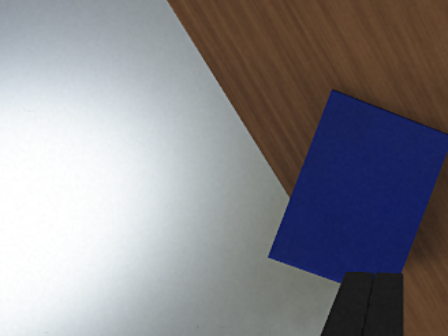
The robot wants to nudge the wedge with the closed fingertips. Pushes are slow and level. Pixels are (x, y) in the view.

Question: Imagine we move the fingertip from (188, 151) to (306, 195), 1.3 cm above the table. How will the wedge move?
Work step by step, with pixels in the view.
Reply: In the view, it goes mostly right.
The center of mass is at (355, 211).
The push's line passes through the center of mass.
Pushing right, through the center of mass, slides it with almost no turn.
Answer: It slides along with almost no turn.
